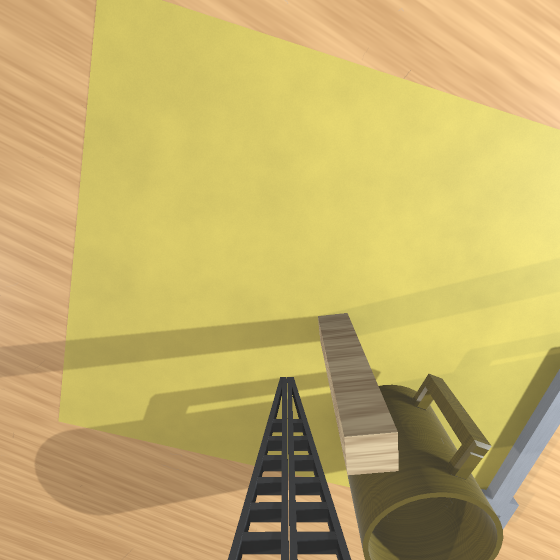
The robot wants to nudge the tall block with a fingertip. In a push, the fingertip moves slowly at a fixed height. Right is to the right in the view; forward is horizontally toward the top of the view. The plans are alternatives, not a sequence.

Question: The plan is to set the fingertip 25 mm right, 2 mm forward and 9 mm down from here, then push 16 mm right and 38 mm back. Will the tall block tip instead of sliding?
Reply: Yes

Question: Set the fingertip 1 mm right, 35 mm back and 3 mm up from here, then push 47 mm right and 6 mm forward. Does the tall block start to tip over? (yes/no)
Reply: yes
